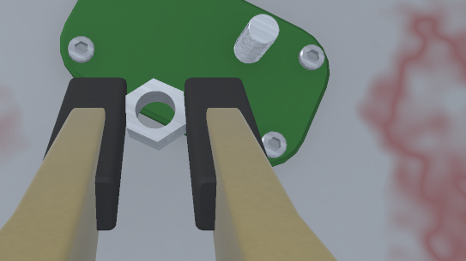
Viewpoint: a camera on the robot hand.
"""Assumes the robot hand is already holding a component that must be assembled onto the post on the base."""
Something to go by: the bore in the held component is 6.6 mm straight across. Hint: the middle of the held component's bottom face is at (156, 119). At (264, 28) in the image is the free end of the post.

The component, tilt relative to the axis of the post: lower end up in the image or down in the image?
down
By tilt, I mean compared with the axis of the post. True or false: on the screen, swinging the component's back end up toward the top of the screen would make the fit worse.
True
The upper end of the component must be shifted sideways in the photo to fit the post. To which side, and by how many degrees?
Right, 10°
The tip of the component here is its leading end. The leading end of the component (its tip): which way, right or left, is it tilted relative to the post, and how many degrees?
Right, 10°
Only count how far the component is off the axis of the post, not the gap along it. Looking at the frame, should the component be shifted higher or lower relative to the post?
Higher
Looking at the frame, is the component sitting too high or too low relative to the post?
Too low
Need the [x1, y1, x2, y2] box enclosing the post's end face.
[248, 13, 279, 43]
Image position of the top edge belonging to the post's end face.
(263, 13)
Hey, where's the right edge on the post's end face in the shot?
(279, 29)
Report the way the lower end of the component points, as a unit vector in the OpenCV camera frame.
[0.05, 0.35, 0.94]
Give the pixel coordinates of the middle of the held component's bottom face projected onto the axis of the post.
(267, 23)
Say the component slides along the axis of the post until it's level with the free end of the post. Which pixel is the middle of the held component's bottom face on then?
(155, 123)
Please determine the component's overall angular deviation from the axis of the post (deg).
11
